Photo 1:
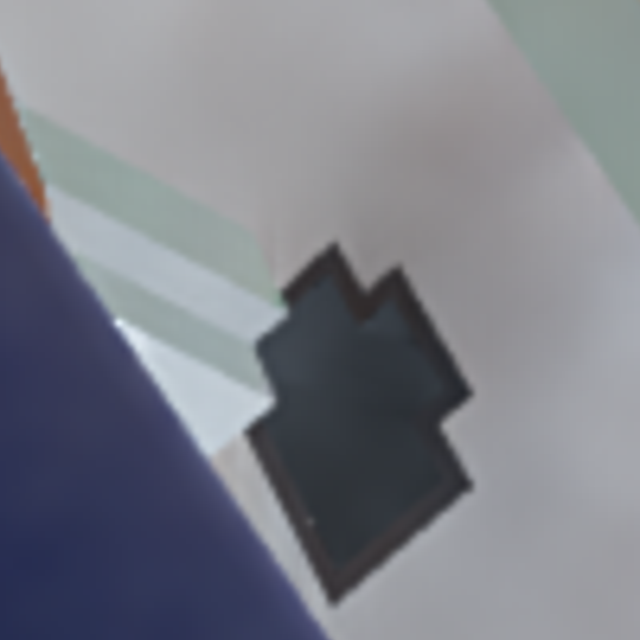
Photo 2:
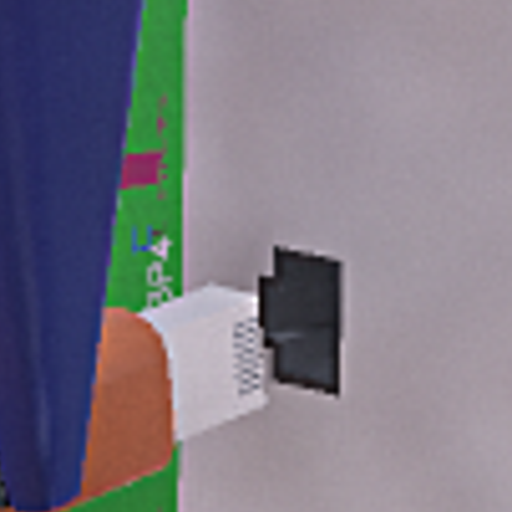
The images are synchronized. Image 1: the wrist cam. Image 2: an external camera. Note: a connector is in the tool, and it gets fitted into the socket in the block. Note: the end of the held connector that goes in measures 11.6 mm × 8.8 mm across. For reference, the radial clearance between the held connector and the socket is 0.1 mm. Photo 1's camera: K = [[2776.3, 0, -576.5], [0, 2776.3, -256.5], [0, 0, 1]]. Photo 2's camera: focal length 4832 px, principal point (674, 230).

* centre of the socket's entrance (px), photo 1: (333, 419)
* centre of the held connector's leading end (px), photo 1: (186, 349)
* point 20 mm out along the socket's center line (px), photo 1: (11, 319)
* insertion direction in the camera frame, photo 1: [0.83, 0.32, 0.45]
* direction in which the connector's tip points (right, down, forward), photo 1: [0.81, 0.45, 0.37]
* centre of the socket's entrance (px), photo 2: (307, 321)
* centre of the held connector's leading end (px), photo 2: (240, 343)
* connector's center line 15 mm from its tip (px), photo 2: (133, 387)
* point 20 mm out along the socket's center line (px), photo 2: (176, 354)
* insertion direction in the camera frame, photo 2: [0.59, -0.15, 0.79]
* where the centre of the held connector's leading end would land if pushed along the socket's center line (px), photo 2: (302, 327)
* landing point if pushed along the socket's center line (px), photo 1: (335, 396)

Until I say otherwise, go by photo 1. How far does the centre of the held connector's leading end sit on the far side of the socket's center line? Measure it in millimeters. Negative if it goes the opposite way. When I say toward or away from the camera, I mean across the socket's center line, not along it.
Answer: 0.2

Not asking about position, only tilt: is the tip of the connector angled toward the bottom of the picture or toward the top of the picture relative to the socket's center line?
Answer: down

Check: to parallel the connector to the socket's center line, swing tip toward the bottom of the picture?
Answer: no

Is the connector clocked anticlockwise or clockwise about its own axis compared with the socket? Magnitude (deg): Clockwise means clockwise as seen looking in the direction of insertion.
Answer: 0.0°

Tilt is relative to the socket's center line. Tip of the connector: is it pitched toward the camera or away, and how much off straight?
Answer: Toward, 3.5°

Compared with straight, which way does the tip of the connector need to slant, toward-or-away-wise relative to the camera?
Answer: Away from the camera

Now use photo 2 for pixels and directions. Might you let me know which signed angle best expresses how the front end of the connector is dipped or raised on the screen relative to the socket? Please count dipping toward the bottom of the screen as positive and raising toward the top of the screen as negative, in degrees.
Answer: -5.9°

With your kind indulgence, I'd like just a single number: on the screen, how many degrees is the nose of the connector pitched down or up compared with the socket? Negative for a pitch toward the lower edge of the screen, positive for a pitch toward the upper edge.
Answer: +5.9°

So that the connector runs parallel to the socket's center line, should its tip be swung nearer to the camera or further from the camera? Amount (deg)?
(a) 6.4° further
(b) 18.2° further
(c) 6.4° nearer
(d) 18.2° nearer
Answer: a

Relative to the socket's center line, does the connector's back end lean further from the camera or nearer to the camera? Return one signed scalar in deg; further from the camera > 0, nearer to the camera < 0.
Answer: 6.4
